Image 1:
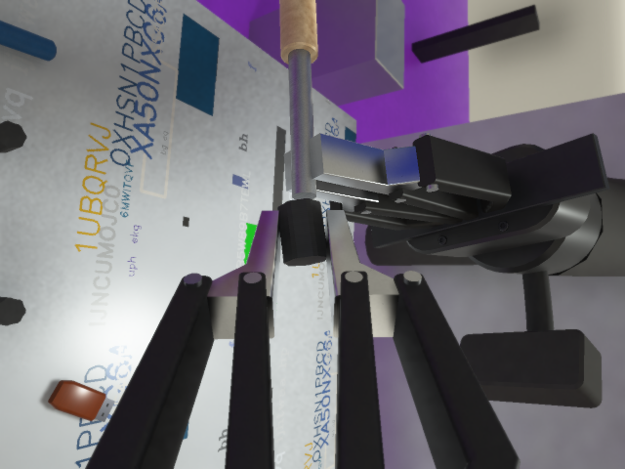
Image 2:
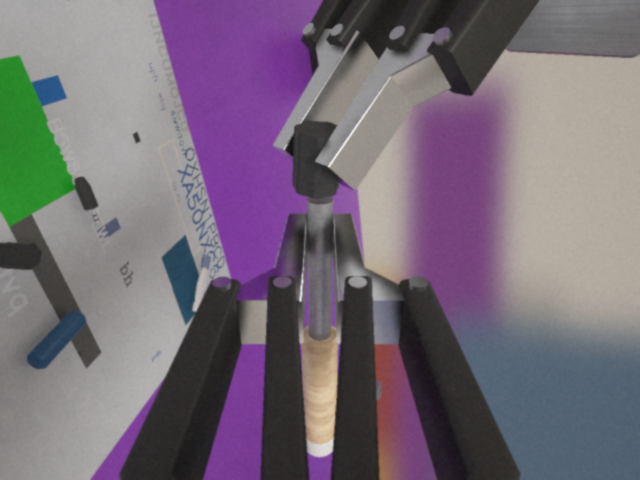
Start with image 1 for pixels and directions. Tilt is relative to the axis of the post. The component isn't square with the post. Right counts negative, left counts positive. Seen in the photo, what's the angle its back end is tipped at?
-5°
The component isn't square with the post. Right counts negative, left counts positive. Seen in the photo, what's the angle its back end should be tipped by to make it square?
5°
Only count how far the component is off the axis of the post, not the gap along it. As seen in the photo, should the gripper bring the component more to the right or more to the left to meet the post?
It should bring it more to the right.
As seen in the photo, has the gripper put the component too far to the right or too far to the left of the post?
It has put it too far to the left.
